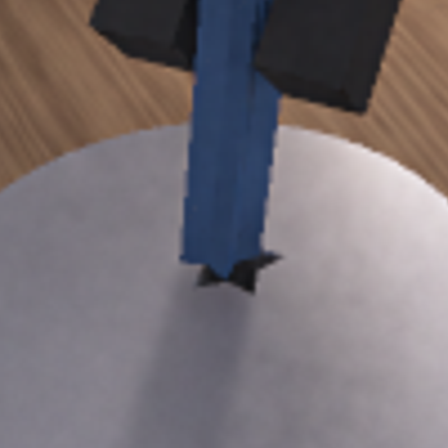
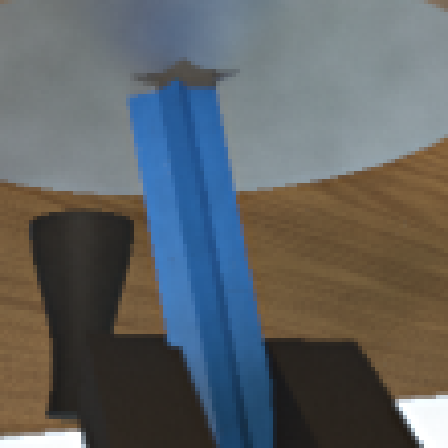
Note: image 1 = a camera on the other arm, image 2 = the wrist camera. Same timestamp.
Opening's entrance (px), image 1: (233, 261)
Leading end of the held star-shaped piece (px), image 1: (217, 249)
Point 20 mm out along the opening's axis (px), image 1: (224, 169)
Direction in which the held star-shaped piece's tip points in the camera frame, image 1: [-0.15, 0.71, 0.68]
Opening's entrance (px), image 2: (184, 80)
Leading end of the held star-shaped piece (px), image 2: (169, 97)
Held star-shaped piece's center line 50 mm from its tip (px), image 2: (227, 434)
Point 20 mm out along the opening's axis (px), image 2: (186, 211)
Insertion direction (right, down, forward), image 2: [0.03, -0.97, 0.23]
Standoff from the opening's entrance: 2.5 mm
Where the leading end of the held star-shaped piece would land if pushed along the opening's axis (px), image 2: (168, 81)
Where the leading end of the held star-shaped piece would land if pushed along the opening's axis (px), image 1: (219, 260)

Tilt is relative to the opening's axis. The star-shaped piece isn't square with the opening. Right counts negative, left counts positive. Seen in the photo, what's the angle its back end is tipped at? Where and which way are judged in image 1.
-7.9°

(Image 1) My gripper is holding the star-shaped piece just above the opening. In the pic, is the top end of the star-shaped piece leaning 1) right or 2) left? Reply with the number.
1

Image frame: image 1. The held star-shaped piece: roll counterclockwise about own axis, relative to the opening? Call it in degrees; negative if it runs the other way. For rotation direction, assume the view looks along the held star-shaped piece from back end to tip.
-11.9

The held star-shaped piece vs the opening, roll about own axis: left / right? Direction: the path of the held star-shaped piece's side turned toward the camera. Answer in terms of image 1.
Left

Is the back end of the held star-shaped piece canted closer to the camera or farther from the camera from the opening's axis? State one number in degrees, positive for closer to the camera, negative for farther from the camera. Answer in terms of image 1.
+2.8
